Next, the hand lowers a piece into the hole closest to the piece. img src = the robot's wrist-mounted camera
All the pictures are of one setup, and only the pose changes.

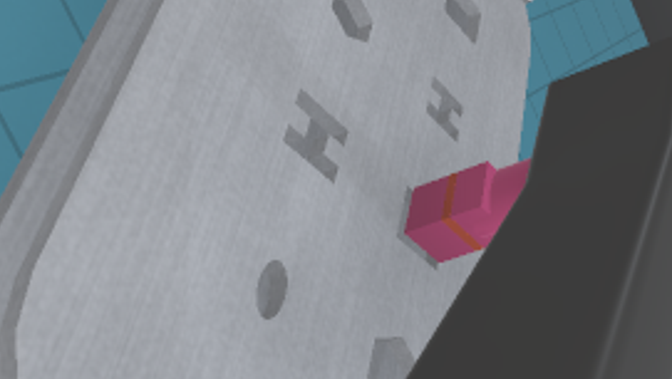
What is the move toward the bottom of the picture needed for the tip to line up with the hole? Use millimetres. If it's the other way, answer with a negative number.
0
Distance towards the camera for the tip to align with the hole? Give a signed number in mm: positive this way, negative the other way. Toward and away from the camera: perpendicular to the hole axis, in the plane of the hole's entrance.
0
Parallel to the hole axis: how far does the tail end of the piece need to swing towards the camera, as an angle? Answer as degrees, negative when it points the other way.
0
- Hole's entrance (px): (422,227)

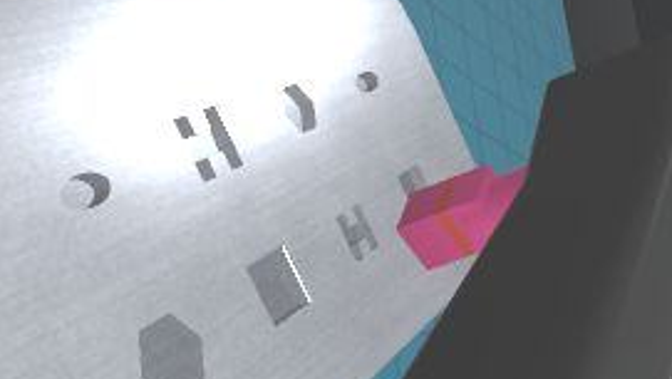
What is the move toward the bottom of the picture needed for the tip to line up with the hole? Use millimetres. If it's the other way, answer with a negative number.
0
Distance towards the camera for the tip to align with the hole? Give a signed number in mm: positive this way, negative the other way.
3
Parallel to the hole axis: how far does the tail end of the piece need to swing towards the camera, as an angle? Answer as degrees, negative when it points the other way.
0
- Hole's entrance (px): (279,285)

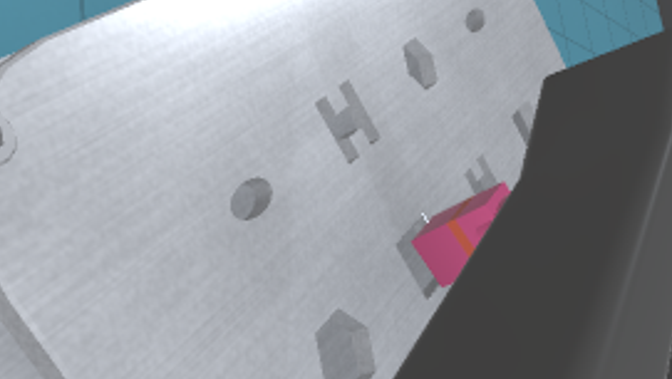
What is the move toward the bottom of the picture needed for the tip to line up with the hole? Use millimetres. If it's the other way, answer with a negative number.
0
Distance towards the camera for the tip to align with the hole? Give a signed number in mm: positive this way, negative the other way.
0
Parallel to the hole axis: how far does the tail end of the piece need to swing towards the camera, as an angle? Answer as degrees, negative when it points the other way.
1
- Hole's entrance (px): (425,256)

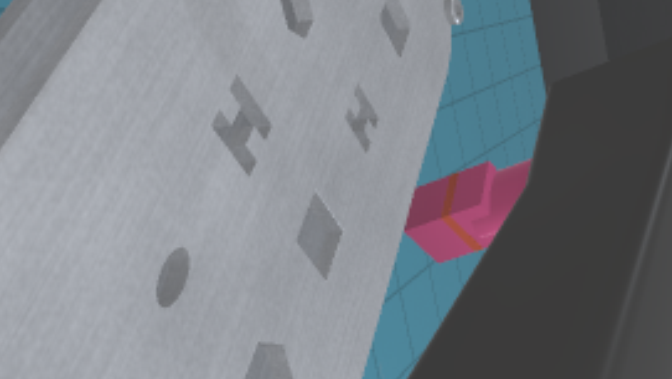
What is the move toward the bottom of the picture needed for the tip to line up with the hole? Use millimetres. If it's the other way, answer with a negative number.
0
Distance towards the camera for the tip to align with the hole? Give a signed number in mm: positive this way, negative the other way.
5
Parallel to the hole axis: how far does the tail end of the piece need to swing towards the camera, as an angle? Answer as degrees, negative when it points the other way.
-10
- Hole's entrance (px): (321,235)

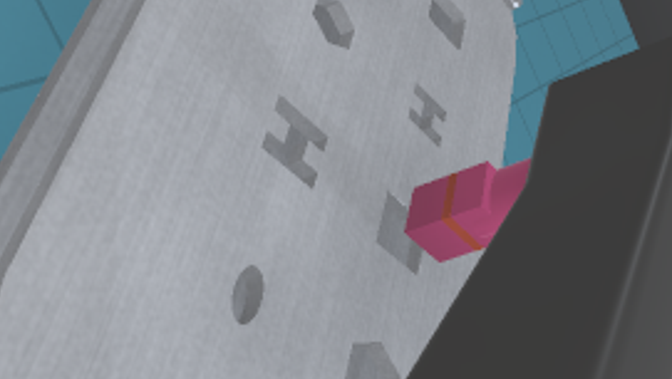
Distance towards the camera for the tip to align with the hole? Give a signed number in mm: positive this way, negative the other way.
0
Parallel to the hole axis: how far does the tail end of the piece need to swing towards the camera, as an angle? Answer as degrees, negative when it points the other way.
0
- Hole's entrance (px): (403,233)

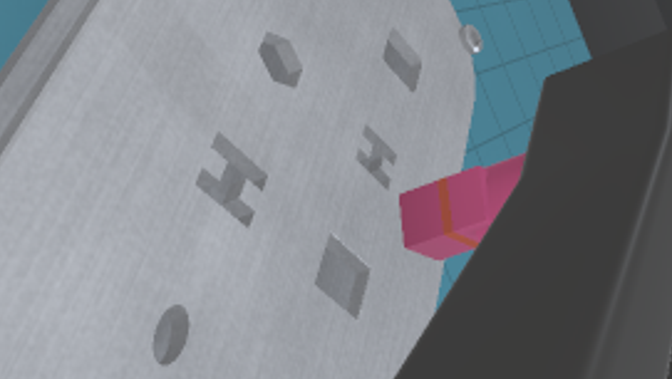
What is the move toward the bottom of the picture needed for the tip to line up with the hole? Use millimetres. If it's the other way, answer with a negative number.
3
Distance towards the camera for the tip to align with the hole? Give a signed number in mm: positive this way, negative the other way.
3
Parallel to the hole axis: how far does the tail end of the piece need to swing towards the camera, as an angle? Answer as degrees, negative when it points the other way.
2
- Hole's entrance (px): (344,276)

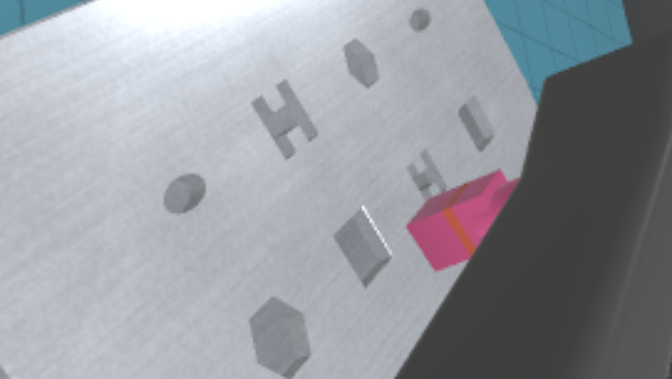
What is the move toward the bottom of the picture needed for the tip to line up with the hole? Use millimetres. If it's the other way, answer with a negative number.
-2
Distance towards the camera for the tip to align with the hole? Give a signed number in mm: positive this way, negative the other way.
-2
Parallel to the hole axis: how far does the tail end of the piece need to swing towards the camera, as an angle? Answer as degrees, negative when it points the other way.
0
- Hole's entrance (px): (364,246)

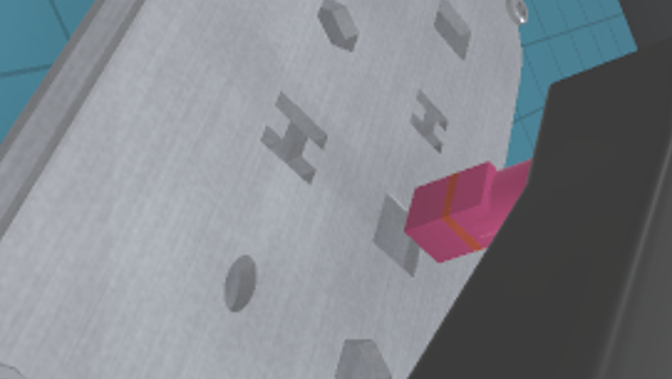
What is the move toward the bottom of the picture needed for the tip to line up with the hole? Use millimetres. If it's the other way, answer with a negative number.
0
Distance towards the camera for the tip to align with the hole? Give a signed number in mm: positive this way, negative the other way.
0
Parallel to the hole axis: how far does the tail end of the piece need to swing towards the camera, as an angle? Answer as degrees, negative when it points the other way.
0
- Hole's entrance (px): (400,234)
